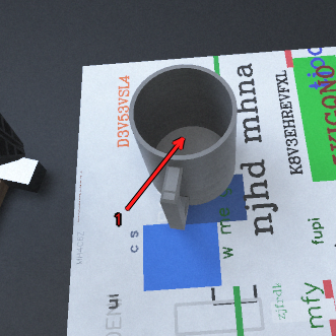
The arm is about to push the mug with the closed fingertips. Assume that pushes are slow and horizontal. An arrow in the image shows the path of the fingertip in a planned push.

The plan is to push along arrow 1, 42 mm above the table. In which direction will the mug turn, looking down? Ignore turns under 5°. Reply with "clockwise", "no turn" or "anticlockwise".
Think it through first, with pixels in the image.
The push goes from (127, 208) to (182, 139).
In the image, it goes mostly up.
The center of mass is at (187, 149).
The push's line passes left of the center of mass.
Pushing up, left of the center of mass, turns it clockwise.
Answer: clockwise
